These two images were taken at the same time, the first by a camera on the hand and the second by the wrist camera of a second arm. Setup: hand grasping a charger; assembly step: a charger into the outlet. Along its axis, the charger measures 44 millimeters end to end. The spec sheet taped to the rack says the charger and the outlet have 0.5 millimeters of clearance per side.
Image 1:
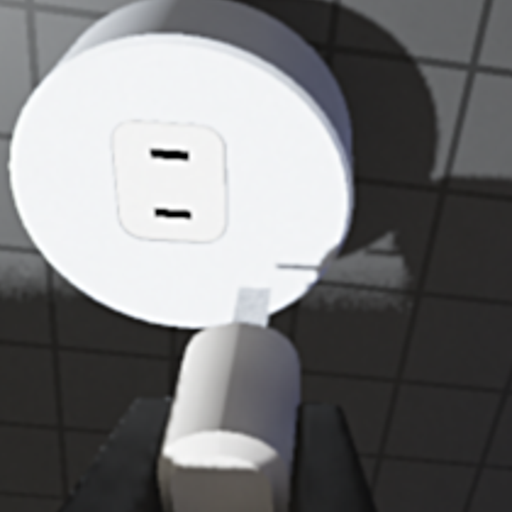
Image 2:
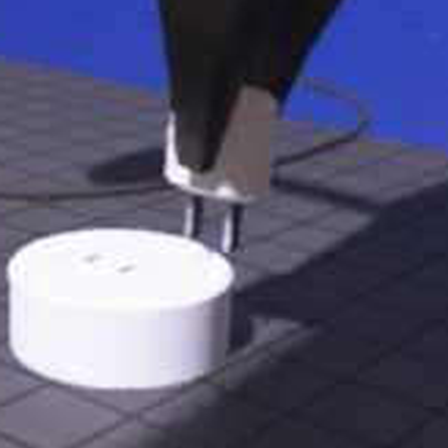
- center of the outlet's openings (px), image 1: x=171, y=184
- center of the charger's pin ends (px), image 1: x=256, y=313
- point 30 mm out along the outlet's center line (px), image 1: x=134, y=282
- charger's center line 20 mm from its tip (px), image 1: x=243, y=390
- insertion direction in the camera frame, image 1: [-0.02, -0.54, 0.84]
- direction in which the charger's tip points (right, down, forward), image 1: [0.00, -0.57, 0.82]
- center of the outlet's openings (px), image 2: x=109, y=263
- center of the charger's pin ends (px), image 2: x=211, y=244
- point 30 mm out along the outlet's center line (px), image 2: x=110, y=160
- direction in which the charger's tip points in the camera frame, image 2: [-0.09, 0.89, 0.46]
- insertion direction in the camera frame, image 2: [-0.06, 0.90, 0.43]
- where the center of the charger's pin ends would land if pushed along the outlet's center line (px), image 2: x=210, y=267
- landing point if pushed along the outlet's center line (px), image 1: x=259, y=291

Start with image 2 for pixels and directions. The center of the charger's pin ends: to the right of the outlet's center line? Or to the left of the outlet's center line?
right

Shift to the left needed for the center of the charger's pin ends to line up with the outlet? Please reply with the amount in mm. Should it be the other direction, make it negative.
29.2
